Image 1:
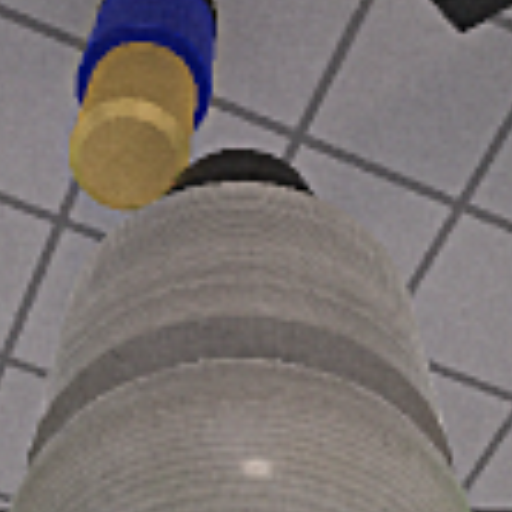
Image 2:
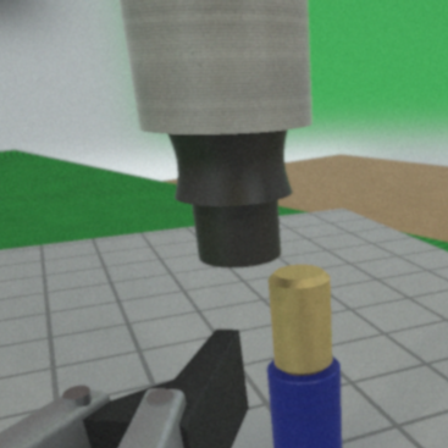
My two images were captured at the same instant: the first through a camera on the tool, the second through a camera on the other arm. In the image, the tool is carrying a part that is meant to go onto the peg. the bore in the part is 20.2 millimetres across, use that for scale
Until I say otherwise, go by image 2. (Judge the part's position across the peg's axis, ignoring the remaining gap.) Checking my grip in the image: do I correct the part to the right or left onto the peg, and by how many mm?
Right, 16.3 mm

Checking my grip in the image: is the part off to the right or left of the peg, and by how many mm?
Left, 16.3 mm

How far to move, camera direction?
7.3 mm away from the camera.

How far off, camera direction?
7.3 mm too close to the camera.

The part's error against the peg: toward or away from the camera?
Toward
